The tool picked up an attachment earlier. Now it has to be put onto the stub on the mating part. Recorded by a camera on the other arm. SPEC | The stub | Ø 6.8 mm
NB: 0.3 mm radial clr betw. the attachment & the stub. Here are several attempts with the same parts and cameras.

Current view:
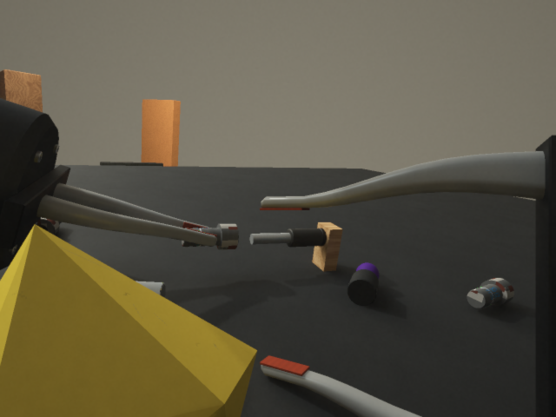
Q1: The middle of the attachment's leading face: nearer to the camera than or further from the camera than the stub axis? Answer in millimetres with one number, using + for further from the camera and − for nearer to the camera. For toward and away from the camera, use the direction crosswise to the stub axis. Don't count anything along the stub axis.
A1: -2
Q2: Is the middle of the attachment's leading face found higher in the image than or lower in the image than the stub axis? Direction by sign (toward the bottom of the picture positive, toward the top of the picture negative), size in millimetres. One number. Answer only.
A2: -2
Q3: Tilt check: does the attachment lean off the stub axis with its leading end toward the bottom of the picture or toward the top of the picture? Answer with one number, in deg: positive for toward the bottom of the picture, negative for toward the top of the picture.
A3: 0
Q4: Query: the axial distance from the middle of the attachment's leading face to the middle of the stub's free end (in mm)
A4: 11 mm

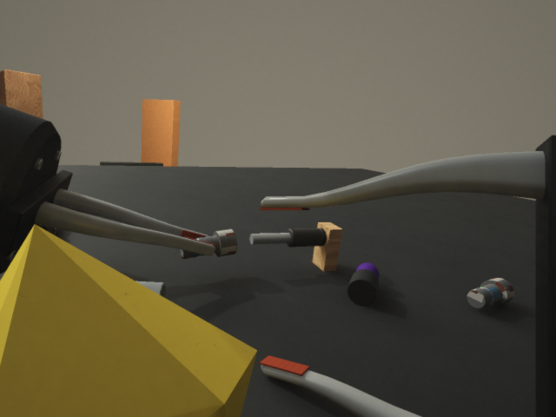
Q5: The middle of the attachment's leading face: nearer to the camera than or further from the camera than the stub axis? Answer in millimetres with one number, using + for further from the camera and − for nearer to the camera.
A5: 0
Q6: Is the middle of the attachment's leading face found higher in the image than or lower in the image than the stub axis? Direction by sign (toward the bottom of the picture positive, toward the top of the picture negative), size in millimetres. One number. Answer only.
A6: 1
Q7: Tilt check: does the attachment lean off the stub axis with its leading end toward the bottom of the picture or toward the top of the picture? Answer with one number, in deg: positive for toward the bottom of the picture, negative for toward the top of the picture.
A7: -7
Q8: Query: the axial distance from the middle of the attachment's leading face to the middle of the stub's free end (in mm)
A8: 12 mm

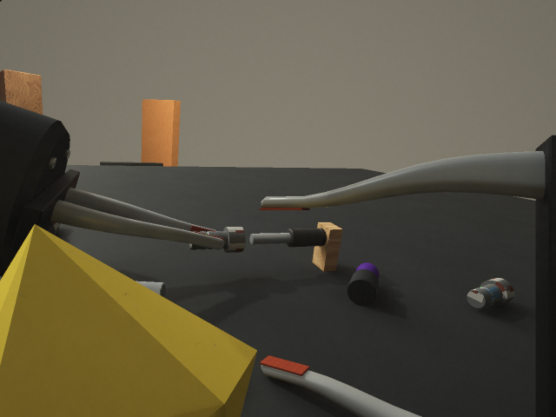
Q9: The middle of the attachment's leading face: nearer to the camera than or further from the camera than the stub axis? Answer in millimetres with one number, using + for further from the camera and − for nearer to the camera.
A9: 0
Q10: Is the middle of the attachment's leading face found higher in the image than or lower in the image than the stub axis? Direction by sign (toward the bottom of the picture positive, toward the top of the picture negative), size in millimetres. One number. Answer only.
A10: 0
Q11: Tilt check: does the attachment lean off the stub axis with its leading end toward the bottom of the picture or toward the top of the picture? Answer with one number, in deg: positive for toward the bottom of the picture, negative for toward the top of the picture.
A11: 0
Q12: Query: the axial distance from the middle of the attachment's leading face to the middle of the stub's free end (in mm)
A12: 7 mm

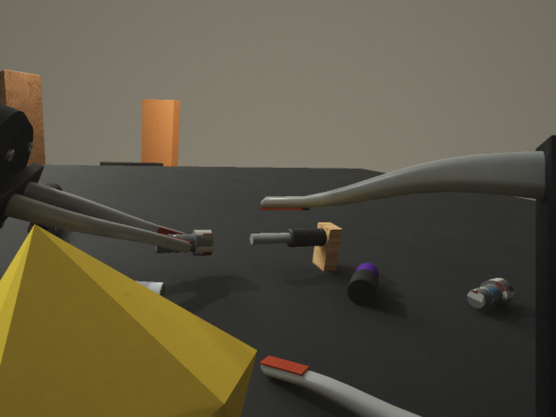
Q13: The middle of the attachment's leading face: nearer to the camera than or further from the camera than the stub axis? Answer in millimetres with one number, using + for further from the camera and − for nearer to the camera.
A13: 4
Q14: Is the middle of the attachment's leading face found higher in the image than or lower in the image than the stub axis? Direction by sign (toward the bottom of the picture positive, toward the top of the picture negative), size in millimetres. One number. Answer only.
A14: 1
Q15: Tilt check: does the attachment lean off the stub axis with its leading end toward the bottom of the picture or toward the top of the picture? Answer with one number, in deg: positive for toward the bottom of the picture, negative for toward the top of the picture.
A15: 0
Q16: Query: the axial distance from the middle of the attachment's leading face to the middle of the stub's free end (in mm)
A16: 25 mm

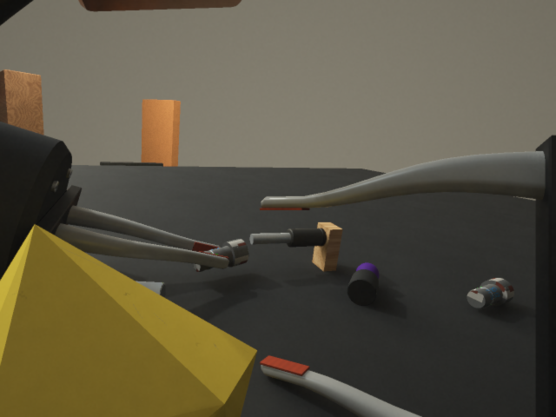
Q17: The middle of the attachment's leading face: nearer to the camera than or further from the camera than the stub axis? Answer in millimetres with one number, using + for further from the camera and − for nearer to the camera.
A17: 3
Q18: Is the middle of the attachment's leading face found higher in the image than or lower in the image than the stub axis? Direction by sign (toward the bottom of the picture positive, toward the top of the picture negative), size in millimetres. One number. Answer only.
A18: 7
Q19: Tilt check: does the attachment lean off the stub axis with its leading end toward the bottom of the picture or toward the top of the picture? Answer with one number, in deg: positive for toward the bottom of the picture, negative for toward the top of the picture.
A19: -10
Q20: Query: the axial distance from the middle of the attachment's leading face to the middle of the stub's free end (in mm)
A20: 6 mm

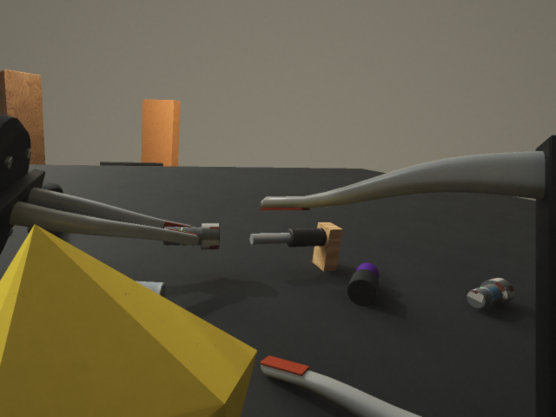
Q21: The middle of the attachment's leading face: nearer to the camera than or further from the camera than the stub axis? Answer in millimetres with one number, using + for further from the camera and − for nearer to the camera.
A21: -1
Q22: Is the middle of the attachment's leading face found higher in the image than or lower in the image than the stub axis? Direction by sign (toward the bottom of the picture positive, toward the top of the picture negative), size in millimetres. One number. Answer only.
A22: -2
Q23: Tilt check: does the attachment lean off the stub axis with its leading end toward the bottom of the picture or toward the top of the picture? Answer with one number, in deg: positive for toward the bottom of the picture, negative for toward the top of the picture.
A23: 2
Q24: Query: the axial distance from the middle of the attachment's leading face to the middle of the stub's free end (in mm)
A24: 21 mm

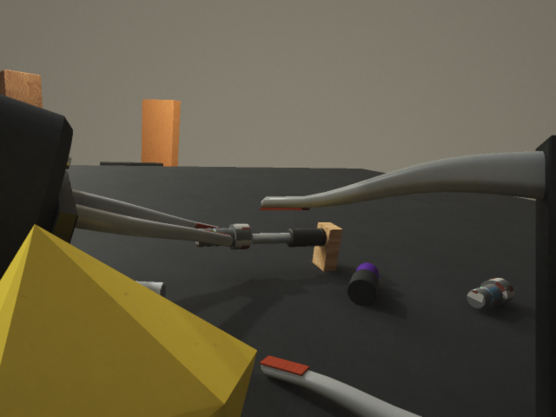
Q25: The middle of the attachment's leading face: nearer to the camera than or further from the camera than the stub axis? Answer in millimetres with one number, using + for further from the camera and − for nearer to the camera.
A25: -1
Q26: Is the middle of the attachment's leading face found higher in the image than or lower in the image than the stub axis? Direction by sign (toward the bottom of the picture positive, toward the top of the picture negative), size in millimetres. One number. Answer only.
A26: -2
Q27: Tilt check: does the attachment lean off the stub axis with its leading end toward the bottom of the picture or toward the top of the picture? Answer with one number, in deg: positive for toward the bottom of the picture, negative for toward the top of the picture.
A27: 0
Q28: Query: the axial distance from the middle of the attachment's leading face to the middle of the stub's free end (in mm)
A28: 3 mm
